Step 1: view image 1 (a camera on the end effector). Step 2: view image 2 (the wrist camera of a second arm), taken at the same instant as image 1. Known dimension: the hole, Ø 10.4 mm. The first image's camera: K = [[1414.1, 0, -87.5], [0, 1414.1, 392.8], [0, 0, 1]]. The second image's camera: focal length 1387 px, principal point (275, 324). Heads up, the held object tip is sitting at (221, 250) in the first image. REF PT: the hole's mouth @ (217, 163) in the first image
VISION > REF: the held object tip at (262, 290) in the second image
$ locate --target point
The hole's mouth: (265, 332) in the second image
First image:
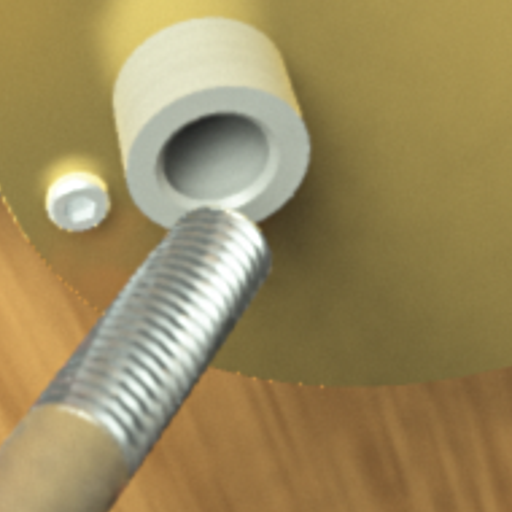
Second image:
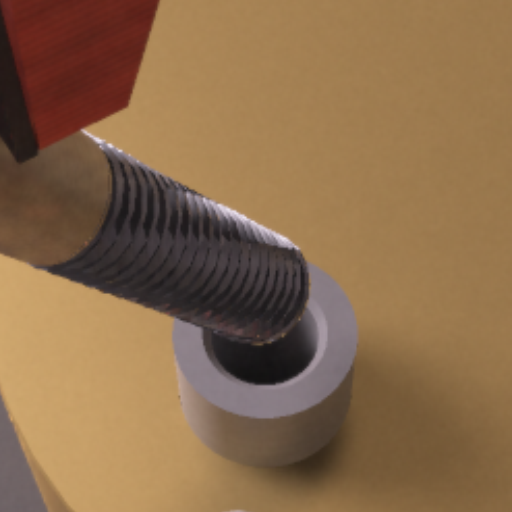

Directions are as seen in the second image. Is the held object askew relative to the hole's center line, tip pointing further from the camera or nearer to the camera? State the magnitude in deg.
15.5° further
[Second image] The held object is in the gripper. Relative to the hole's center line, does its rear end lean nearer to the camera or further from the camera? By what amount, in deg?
15.5° nearer
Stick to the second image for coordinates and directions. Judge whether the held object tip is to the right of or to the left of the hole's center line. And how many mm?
0.2 mm left
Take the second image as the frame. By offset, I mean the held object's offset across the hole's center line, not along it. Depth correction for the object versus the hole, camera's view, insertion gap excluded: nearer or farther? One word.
farther
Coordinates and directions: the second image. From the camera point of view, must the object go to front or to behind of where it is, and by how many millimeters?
To behind, 1.8 mm
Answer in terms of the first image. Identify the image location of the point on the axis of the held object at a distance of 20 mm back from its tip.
(131, 373)
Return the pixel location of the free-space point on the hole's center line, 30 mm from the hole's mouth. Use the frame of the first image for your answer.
(272, 379)
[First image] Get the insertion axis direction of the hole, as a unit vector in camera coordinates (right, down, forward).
[0.00, -0.71, 0.71]
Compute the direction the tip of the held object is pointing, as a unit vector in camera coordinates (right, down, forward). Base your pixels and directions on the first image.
[0.51, -0.58, 0.63]
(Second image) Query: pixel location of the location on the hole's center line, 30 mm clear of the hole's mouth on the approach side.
(263, 151)
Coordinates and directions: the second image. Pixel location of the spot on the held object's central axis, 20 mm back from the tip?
(139, 235)
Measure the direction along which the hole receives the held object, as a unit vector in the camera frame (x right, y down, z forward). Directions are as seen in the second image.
[0.00, 0.46, 0.89]
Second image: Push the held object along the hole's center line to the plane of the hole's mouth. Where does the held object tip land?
(263, 349)
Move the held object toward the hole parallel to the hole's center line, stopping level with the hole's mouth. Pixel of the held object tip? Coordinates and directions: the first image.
(203, 175)
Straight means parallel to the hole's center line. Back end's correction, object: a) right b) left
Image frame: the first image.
a
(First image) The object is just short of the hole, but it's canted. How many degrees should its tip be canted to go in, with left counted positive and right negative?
+28.1°
